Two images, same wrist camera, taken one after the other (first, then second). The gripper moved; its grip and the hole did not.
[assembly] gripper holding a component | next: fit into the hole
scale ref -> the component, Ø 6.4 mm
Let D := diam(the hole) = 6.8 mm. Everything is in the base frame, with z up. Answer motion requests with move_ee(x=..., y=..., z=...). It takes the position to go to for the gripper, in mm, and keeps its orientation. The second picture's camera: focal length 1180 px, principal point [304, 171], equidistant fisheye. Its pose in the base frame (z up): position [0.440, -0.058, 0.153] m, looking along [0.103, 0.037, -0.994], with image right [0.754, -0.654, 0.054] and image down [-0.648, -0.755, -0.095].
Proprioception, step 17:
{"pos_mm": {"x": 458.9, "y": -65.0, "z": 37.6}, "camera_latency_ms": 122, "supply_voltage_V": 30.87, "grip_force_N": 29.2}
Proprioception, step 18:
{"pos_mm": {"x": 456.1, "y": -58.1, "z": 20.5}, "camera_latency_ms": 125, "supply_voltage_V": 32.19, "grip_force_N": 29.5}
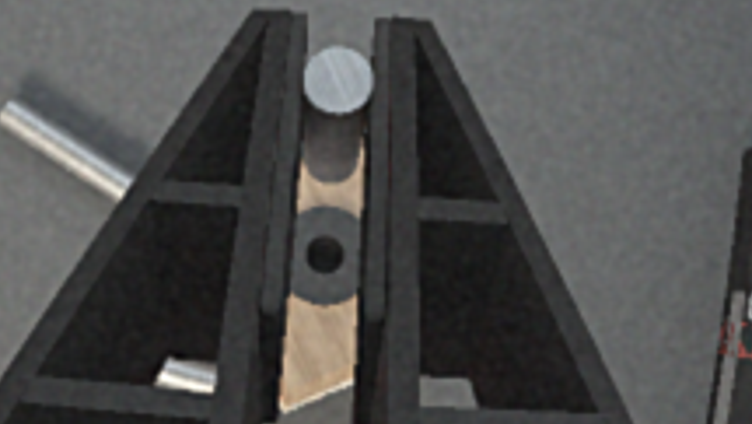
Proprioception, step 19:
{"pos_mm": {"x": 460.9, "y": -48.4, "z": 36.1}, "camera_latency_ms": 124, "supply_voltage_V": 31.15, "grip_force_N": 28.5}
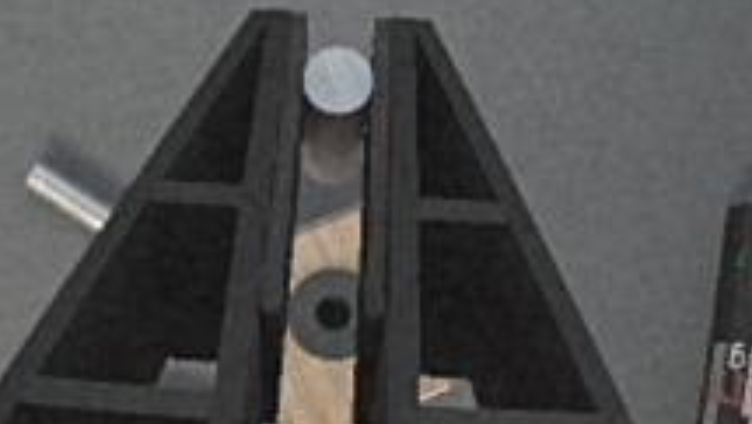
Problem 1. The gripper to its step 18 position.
move_ee(x=456.1, y=-58.1, z=20.5)

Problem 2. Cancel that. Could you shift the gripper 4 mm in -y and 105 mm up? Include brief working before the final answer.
Now at {"x": 460.9, "y": -48.4, "z": 36.1}
Move by {"x": 0.0, "y": -4.0, "z": 105.0}
x: 460.9 + 0.0 = 460.9
y: -48.4 - 4.0 = -52.4
z: 36.1 + 105.0 = 141.1
So: move_ee(x=460.9, y=-52.4, z=141.1)
